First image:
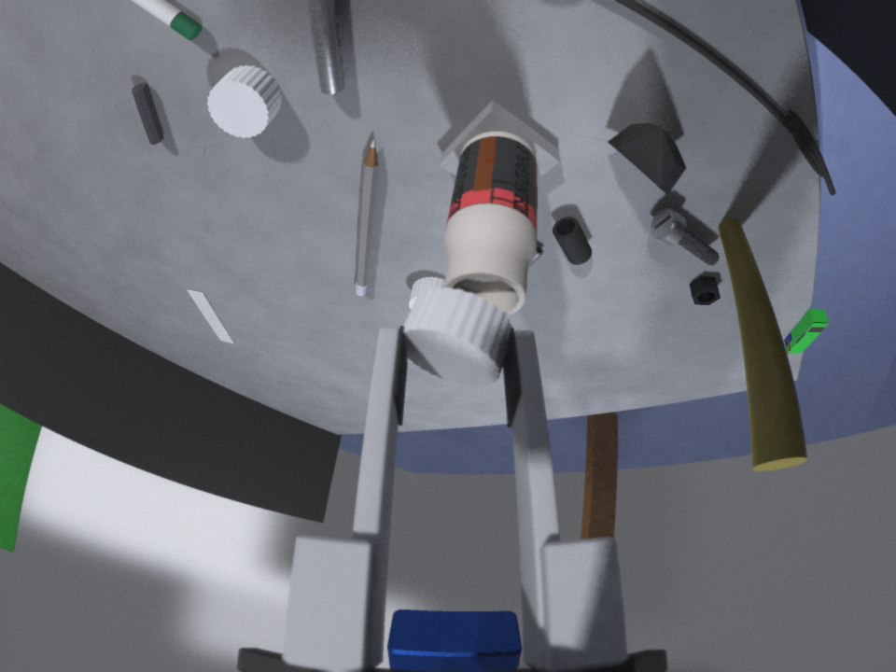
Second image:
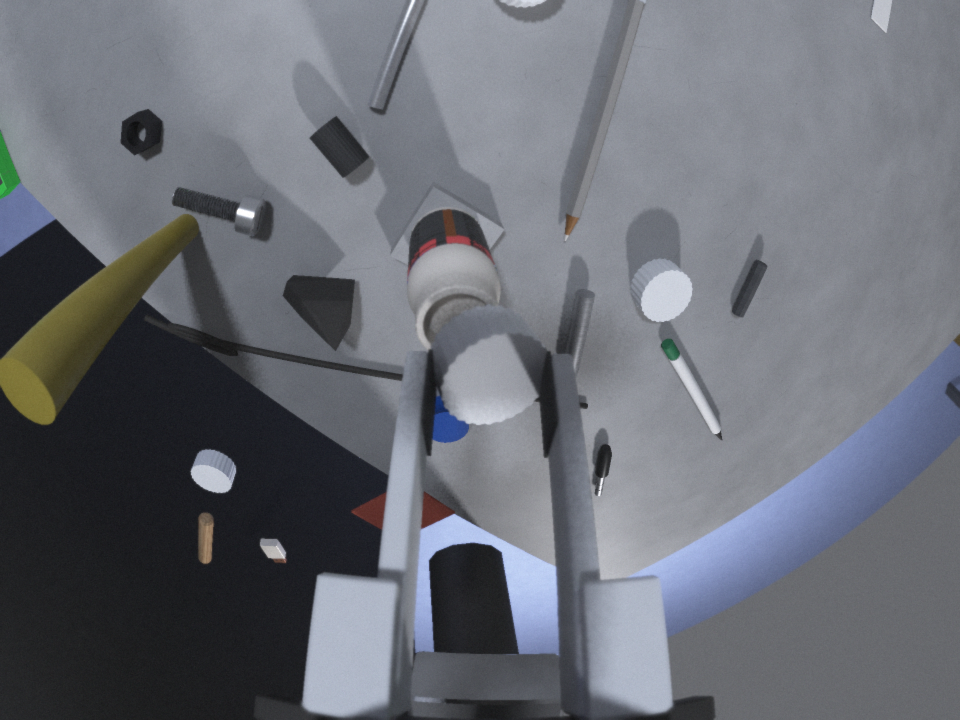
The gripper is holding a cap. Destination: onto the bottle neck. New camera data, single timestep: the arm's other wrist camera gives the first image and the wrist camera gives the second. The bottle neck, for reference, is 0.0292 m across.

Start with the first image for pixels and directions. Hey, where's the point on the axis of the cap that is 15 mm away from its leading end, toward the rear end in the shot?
(448, 359)
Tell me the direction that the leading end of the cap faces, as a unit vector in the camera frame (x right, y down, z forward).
[0.33, -0.83, 0.45]
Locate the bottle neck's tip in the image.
(484, 297)
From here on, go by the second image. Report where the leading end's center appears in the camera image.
(481, 351)
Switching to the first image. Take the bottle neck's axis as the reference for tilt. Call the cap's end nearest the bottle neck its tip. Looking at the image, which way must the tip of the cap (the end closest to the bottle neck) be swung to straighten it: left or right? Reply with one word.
left
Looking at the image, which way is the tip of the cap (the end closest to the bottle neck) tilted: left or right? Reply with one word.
right
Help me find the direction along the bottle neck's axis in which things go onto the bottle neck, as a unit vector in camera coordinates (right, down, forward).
[0.14, -0.88, 0.46]
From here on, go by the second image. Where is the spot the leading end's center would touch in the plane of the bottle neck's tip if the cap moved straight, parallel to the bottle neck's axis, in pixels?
(477, 331)
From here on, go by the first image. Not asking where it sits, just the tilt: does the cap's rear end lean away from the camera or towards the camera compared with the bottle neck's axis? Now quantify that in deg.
Towards, 1°
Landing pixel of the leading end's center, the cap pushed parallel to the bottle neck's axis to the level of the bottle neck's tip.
(467, 290)
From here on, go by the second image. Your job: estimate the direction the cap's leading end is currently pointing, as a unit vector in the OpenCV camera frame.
[-0.31, -0.58, 0.75]
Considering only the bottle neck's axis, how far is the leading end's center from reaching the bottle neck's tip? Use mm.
12 mm
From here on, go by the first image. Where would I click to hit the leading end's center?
(463, 320)
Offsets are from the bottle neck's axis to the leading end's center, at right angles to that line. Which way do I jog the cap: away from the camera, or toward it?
away
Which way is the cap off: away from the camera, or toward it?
toward
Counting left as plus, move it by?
-6 mm
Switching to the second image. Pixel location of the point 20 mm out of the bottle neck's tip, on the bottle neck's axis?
(464, 361)
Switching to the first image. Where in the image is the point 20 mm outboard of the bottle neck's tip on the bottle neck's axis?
(478, 348)
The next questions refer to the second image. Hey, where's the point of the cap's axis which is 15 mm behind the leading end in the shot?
(497, 381)
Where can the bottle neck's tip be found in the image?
(458, 325)
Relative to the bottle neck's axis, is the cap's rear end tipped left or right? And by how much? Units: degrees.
Right, 11°
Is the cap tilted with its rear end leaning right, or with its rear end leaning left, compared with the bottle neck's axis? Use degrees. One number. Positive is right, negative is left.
+11
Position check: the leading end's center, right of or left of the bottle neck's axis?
Right
